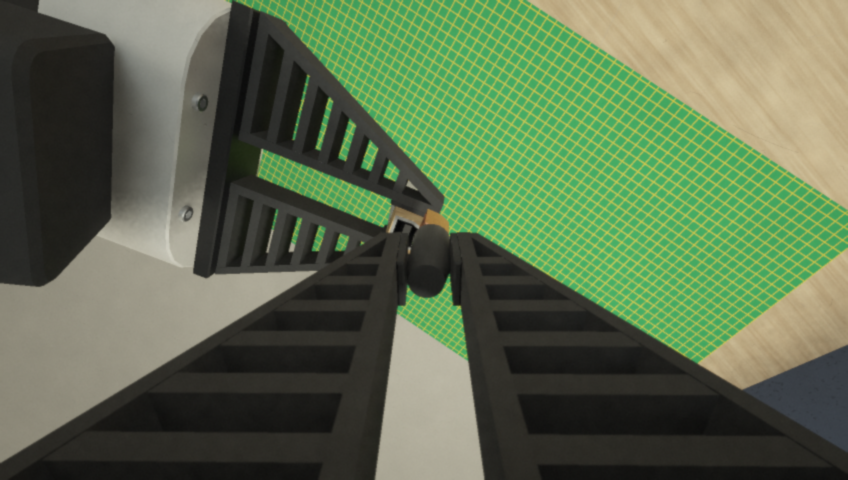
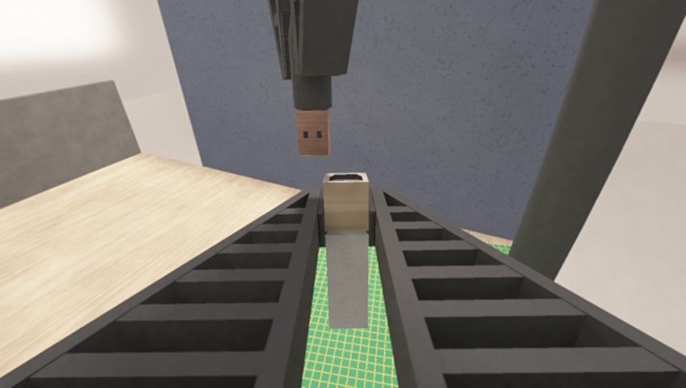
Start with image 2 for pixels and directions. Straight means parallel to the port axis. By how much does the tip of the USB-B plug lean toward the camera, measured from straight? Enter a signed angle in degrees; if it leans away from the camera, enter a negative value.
-6°
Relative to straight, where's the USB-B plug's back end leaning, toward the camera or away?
It's leaning toward the camera.
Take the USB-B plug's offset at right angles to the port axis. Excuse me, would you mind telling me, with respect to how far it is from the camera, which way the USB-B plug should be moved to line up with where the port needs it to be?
Nearer the camera
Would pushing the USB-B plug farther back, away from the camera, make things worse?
Yes
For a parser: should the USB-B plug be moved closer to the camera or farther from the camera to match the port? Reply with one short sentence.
It should be moved closer to the camera.
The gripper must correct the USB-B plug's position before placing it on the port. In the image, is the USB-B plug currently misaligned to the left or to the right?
To the left
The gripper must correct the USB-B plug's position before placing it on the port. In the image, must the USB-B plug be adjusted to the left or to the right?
To the right
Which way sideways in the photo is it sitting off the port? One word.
left
